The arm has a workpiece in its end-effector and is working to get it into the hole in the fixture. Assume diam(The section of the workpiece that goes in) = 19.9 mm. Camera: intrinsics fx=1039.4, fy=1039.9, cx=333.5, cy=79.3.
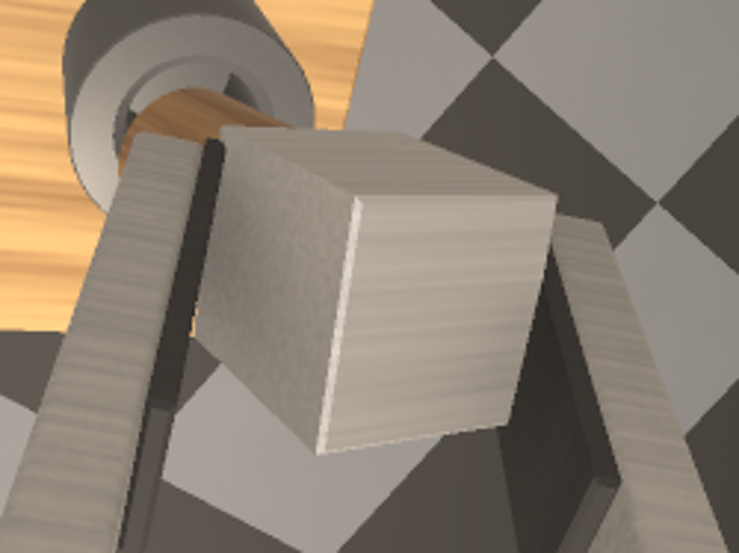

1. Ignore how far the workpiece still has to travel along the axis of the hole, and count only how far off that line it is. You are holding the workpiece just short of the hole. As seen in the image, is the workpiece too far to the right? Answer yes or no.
No
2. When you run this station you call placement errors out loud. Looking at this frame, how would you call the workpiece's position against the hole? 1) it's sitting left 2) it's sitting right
1
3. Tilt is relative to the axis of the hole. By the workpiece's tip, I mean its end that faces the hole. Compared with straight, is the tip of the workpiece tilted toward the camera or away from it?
The tip is tilted 3° away from the camera.
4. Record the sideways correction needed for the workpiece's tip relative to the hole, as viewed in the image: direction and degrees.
Right, 17°
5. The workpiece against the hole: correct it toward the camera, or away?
away
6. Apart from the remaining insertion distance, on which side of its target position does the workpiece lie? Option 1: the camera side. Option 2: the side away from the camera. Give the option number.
1
